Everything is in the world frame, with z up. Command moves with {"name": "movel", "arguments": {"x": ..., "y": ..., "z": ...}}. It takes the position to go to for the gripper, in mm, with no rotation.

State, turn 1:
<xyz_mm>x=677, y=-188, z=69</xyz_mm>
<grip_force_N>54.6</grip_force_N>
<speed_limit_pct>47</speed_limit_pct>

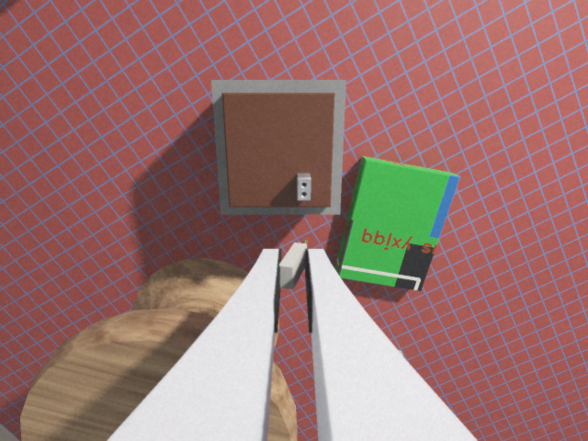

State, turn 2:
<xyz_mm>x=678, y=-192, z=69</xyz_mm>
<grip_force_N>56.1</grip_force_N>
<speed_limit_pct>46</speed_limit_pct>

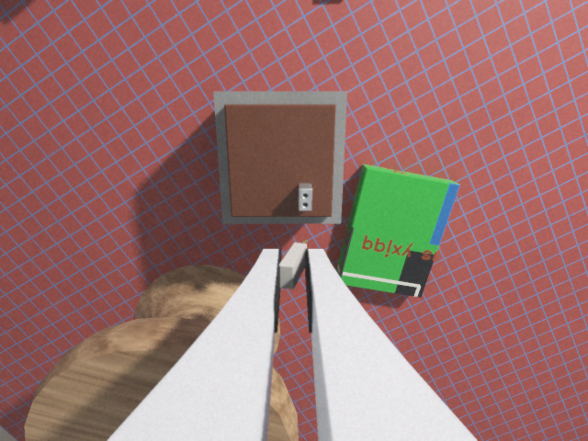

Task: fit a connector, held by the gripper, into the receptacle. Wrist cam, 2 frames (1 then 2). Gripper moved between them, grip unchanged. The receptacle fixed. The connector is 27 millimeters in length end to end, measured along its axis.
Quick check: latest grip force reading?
56.1 N
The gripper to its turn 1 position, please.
{"name": "movel", "arguments": {"x": 677, "y": -188, "z": 69}}
